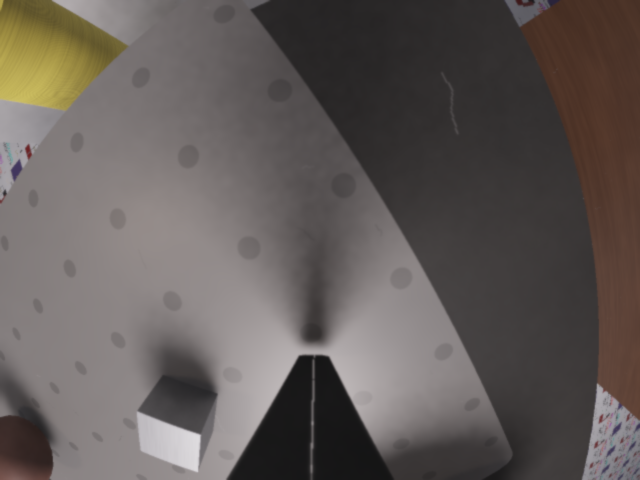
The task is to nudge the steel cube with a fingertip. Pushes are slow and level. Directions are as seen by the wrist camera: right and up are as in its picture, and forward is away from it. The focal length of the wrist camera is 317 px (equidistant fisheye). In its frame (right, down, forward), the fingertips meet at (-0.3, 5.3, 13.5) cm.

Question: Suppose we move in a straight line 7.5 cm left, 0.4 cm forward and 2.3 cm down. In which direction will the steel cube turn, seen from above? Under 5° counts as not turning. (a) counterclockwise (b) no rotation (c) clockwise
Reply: a

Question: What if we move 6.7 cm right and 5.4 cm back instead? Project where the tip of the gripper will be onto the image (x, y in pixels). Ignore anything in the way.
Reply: (515, 401)

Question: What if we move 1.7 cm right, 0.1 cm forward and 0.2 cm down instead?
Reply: (352, 360)
